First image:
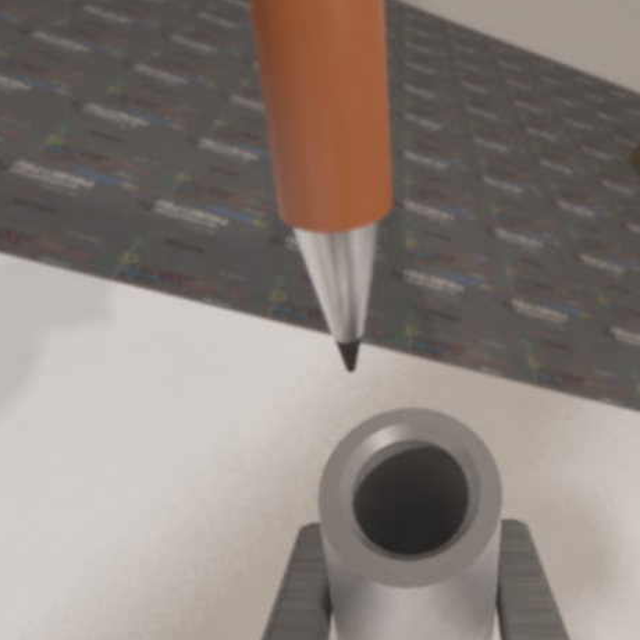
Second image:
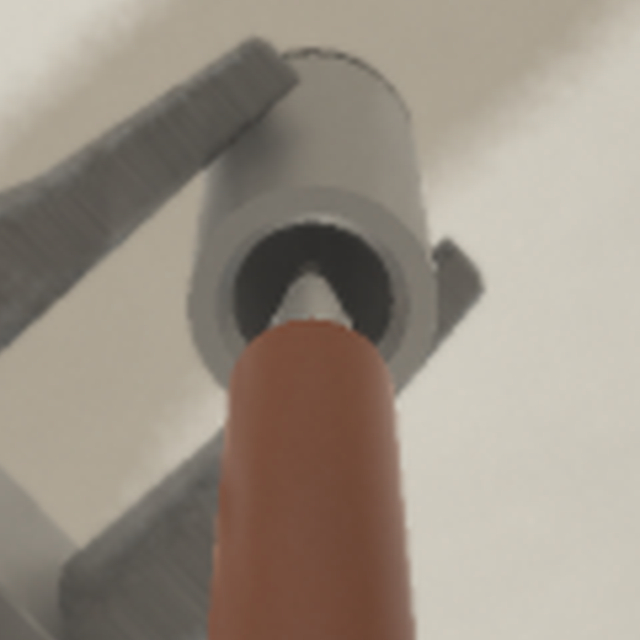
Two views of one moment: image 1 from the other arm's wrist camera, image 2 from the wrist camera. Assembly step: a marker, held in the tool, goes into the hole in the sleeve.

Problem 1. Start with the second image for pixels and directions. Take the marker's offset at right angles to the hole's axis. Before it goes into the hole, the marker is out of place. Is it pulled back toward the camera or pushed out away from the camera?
Pulled back

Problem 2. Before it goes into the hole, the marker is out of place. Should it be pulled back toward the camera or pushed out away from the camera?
Pushed out

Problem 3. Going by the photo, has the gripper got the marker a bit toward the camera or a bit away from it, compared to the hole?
A bit toward the camera, 10.1 mm.
